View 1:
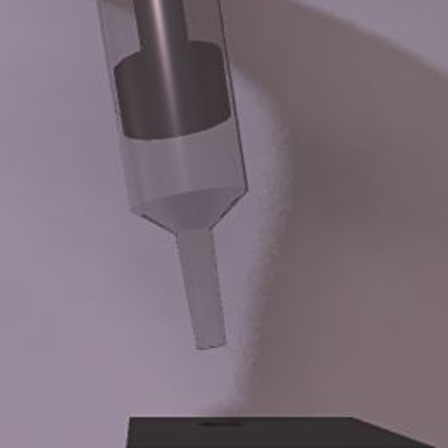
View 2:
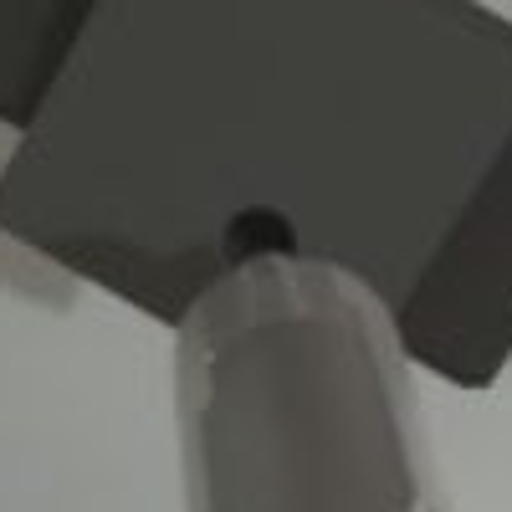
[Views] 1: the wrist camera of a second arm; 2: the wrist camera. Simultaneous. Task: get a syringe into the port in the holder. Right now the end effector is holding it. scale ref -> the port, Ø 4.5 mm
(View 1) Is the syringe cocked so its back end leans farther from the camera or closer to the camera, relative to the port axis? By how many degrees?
Closer, 1 degree

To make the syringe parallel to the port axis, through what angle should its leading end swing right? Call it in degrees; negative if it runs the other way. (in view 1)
-9

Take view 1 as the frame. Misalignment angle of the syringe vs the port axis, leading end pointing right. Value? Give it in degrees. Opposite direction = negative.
9

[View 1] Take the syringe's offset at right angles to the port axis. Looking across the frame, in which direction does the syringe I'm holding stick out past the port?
To the left.

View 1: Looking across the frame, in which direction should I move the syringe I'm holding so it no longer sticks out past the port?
To the right.

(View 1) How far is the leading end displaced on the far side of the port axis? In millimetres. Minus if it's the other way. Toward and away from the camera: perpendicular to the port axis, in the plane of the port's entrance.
-0.6

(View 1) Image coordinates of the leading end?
(211, 347)

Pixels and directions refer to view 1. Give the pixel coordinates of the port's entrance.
(219, 424)

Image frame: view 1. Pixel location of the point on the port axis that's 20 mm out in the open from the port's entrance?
(221, 225)

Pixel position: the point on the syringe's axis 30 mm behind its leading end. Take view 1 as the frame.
(164, 44)

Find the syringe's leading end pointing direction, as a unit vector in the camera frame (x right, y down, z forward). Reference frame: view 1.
[0.16, 0.98, 0.08]

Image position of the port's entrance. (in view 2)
(258, 244)

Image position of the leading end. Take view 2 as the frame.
(266, 276)

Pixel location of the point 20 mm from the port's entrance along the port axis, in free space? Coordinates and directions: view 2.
(229, 333)

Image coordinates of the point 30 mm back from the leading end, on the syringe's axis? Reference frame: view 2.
(311, 485)

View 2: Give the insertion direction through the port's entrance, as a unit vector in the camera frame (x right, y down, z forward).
[0.16, -0.30, 0.94]

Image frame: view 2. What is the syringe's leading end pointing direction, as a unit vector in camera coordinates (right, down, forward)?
[0.02, -0.37, 0.93]

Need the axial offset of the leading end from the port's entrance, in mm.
7.8 mm

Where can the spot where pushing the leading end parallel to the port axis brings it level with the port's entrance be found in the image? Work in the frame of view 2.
(276, 244)

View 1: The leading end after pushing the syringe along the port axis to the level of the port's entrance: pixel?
(211, 424)
